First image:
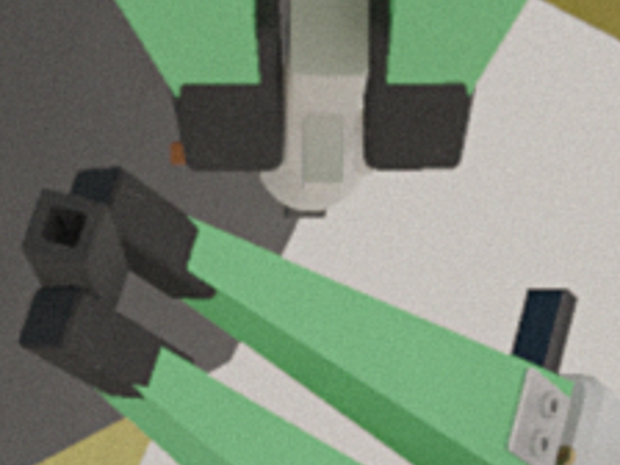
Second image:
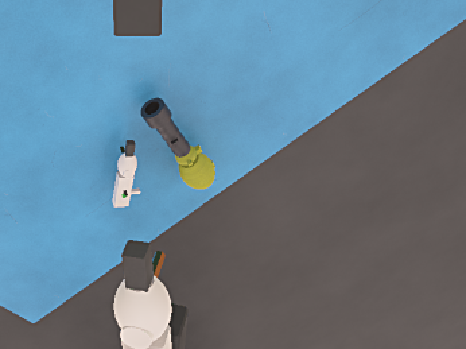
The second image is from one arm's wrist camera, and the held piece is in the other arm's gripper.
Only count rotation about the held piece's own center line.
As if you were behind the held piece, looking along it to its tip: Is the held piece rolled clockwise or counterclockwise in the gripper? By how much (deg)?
0 deg
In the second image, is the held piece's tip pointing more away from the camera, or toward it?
toward
